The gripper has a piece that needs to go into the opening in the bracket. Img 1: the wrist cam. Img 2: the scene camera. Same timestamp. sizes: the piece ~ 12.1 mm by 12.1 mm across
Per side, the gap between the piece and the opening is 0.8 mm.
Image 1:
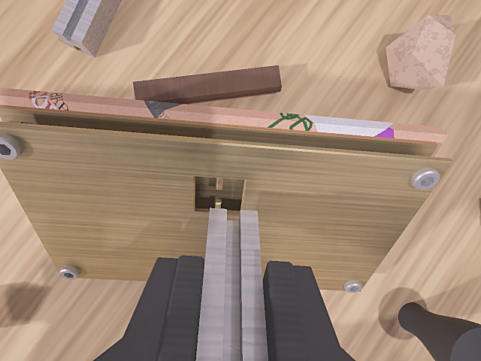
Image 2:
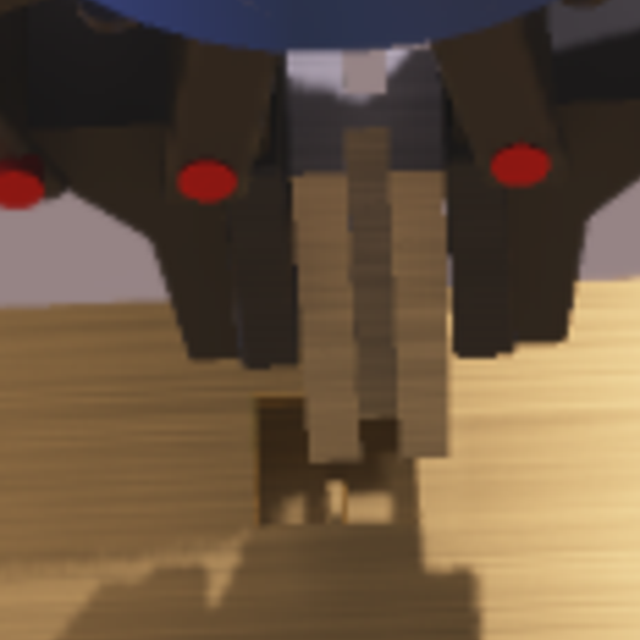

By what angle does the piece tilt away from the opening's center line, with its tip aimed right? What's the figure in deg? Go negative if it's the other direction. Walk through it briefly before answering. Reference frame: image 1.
Tip at (231, 224)
30 mm back along its center line: (230, 349)
If it were straight, that would be at (229, 346)
The difference has a component of 1.4 px right
At about 5.3 px/mm, that's 1.4 / 5.3 = 0.3 mm
Its back end leans asin(0.3 / 30) = 1° that way, so its tip points left
=> -1
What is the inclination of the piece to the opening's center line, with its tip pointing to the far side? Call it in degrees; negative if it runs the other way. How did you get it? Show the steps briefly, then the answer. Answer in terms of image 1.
Tip at (231, 224)
30 mm back along its center line: (230, 349)
If it were straight, that would be at (229, 346)
The difference has a component of 2.4 px to the far side
At about 2.07 px/mm, that's 2.4 / 2.07 = 1.2 mm
Its back end leans asin(1.2 / 30) = 2° that way, so its tip points to the near side
=> -2
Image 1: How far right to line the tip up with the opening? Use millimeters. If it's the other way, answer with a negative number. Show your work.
Tip at (231, 224), opening at (218, 197)
Gap along the axis ≈ 9.0 mm
Pushed straight in, it lands at (232, 200)
Its miss has a component of 14.0 px right
Scale that way ≈ 3.46 px/mm
Offset = 14.0 / 3.46 = 4.0 mm
=> -4.0
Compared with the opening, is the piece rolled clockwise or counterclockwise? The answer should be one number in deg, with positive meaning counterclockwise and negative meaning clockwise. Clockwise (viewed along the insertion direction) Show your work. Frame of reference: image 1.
Across its tip, its midline runs from (209, 223) to (254, 225)
Matched to the opening, that would run from (209, 223) to (254, 225)
So it's rolled about 0°
=> 0
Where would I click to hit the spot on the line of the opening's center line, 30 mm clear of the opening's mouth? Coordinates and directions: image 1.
(211, 296)
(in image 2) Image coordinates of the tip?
(378, 401)
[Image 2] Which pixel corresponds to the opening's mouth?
(335, 455)
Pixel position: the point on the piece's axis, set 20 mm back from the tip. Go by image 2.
(372, 263)
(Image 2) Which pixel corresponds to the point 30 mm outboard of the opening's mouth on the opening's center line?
(319, 239)
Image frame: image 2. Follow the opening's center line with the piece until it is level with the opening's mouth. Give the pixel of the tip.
(382, 463)
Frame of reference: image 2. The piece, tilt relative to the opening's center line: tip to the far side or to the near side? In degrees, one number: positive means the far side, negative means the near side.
2
